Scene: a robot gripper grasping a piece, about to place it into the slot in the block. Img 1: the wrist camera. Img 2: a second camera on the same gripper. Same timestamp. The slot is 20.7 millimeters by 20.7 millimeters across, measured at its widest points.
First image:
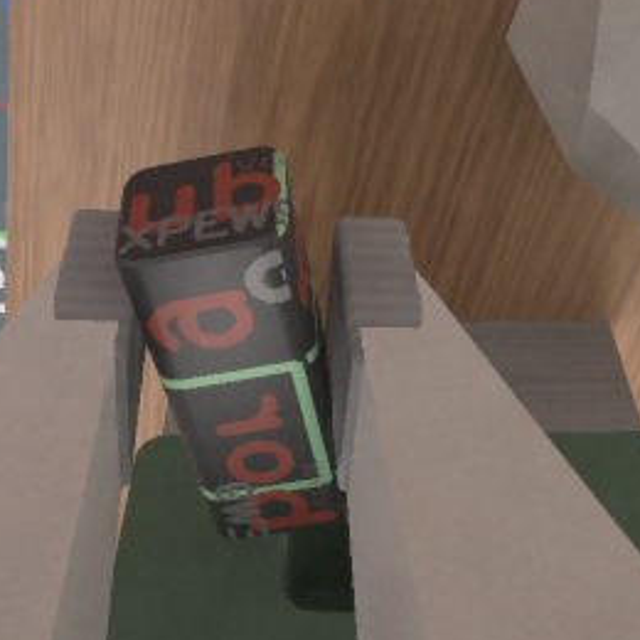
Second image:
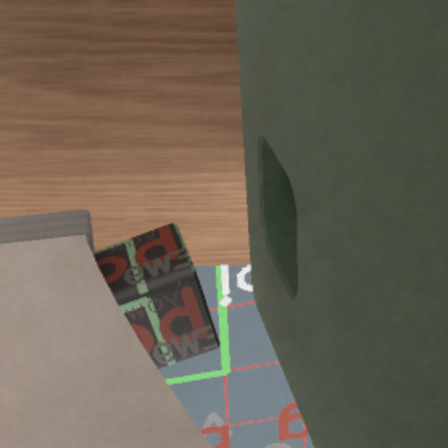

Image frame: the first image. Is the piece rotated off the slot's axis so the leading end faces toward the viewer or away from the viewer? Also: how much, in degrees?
2° away
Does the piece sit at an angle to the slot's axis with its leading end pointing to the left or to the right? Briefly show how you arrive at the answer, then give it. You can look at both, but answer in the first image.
Leading end at (284, 478)
30 mm back along its center line: (231, 301)
If it were straight, that would be at (273, 290)
The difference has a component of 42.0 px to the left
At about 9.06 px/mm, that's 42.0 / 9.06 = 4.6 mm
Its tail end leans asin(4.6 / 30) = 9° that way, so its leading end points to the right
So: Right
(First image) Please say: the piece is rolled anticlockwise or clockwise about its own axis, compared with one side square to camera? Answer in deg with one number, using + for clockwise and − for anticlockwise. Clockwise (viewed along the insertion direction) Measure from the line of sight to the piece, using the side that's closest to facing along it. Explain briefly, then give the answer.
Across its leading end, its midline runs from (220, 488) to (348, 468)
Square to the camera, that would run from (221, 498) to (346, 459)
So it's rolled about 11° clockwise
So: 11
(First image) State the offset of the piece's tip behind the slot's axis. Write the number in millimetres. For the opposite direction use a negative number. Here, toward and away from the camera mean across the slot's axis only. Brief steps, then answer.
The first image: leading end at (284, 478), slot at (359, 544)
The second image: leading end at (198, 283), slot at (276, 217)
Let g be the gap along the axis, d the offset away from the first image's camera, and s the offset to the right in the first image
s ≈ -9.6 mm
In the first image it looks 8.0 mm out along the axis: 0.64 g + 0.77 d + 0.04 s = 8.0
In the second image it looks 14.2 mm out along the axis: 0.98 g + 0.18 d - 0.11 s = 14.2
Solving: g = 13.5 mm, d = -0.3 mm
So: -0.3
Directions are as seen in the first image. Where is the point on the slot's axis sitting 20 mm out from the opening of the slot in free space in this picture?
(359, 438)
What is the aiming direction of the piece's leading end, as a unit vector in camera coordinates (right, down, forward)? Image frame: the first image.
[0.19, 0.75, 0.63]
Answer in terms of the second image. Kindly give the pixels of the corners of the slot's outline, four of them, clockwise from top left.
(257, 127), (296, 193), (296, 308), (261, 235)
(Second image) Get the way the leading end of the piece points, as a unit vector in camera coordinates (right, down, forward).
[0.93, -0.33, -0.14]
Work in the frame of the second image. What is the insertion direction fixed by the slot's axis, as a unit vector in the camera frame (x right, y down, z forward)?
[0.98, -0.19, -0.08]
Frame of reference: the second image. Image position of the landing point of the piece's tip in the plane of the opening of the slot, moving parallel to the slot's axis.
(278, 267)
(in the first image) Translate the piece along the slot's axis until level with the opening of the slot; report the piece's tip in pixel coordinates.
(288, 547)
